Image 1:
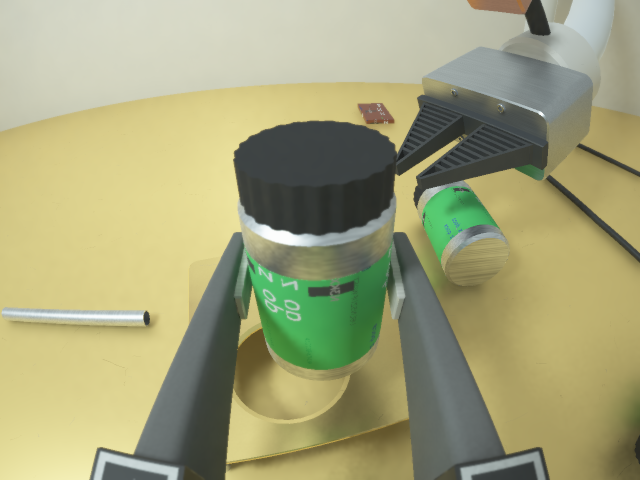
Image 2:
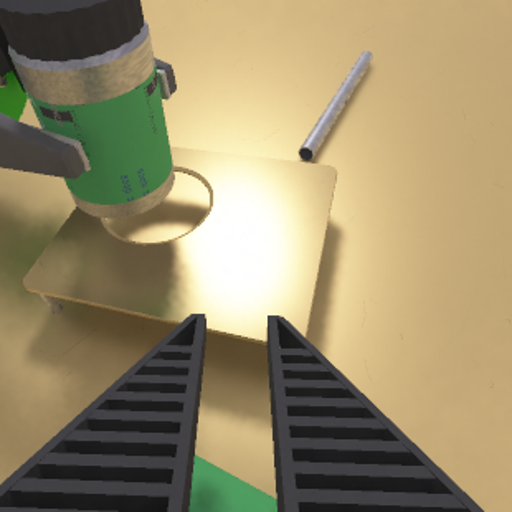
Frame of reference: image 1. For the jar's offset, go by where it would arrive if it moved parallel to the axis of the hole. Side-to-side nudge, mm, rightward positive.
-15.2 mm
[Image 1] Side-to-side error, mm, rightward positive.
15.2 mm
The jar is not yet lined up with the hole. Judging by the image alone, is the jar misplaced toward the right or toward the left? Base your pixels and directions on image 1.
Toward the right
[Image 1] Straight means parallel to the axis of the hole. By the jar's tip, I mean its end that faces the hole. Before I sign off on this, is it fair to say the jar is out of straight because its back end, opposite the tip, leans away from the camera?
Yes
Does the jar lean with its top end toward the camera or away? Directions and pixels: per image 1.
away
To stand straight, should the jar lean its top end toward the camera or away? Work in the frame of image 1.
toward
